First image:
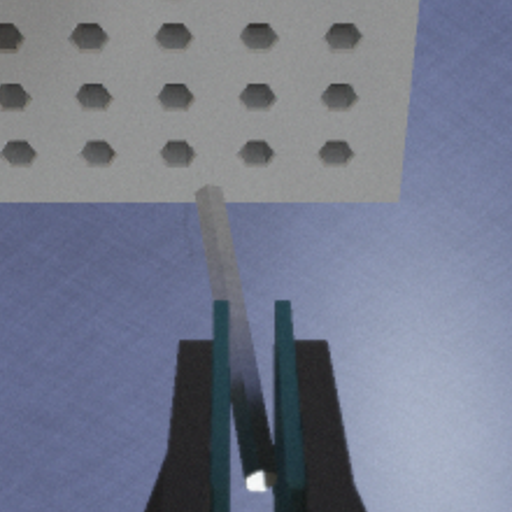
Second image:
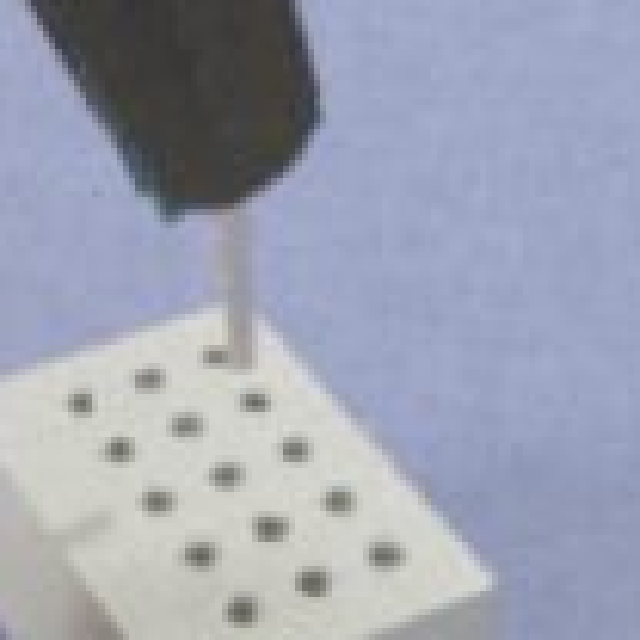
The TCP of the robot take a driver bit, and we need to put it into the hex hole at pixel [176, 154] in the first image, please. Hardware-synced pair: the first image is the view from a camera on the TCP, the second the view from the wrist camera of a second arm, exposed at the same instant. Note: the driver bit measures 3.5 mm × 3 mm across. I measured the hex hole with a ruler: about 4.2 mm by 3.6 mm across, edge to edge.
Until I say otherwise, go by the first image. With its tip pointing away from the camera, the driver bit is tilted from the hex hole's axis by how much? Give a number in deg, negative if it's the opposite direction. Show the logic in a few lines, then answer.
If it were straight, the driver bit would be seen about 45° from end-on
It's seen about 47° from end-on
Its back end leans 47 - 45 = 2° away from the camera, so its tip points towards the camera
Answer: -2

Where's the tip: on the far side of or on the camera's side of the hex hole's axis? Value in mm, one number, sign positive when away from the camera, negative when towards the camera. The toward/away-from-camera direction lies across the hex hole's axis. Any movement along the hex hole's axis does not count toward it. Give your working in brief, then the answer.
The first image: tip at (208, 193), hex hole at (176, 154)
The second image: tip at (242, 366), hex hole at (296, 449)
Let g be the gap along the axis, d the offset away from the first image's camera, and s the offset to the right in the first image
s ≈ 3.7 mm
In the first image it looks 4.0 mm out along the axis: 0.69 g + 0.73 d - 0.01 s = 4.0
In the second image it looks -5.9 mm across the axis (right is positive): 0.88 d - 0.48 s = -5.9
Solving: g = 10.8 mm, d = -4.7 mm
Answer: -4.7

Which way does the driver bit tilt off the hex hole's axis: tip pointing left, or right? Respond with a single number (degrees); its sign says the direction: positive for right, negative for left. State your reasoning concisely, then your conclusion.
Tip at (208, 193)
30 mm back along its center line: (255, 443)
If it were straight, that would be at (204, 441)
The difference has a component of 50.8 px right
At about 11.37 px/mm, that's 50.8 / 11.37 = 4.5 mm
Its back end leans asin(4.5 / 30) = 9° that way, so its tip points left
Answer: -9

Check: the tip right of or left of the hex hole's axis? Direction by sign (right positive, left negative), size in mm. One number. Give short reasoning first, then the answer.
Tip at (208, 193), hex hole at (176, 154)
Gap along the axis ≈ 10.9 mm
Pushed straight in, it lands at (210, 124)
Its miss has a component of 32.2 px right
Scale that way ≈ 8.66 px/mm
Offset = 32.2 / 8.66 = 3.7 mm
Answer: 3.7

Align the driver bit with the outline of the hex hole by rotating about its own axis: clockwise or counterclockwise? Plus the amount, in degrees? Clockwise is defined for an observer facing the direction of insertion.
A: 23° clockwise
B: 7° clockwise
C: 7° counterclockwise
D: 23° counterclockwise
D

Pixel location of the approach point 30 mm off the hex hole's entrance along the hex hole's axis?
(166, 370)

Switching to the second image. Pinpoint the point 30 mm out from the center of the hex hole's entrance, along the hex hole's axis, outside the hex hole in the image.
(299, 232)

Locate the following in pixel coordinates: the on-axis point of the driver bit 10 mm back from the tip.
(237, 286)

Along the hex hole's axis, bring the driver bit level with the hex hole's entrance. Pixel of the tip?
(242, 442)
